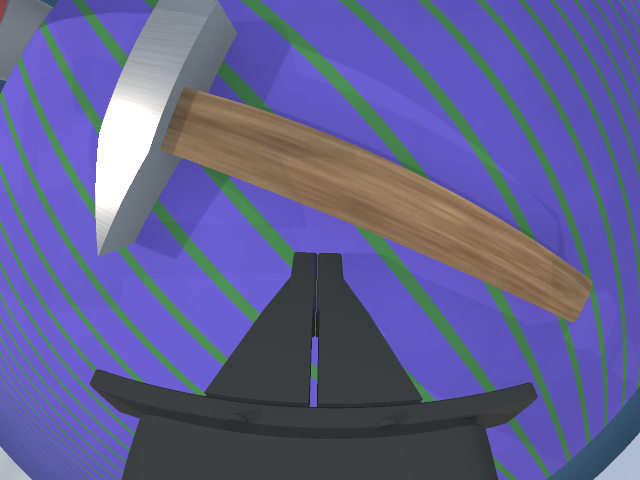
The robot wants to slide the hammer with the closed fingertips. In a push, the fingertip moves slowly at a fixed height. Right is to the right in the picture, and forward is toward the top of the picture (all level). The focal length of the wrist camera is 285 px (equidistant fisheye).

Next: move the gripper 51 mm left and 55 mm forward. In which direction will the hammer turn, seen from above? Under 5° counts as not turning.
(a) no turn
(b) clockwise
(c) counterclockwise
c

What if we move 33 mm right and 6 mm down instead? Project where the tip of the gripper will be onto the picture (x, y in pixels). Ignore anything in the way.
(394, 263)

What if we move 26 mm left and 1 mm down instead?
(253, 267)
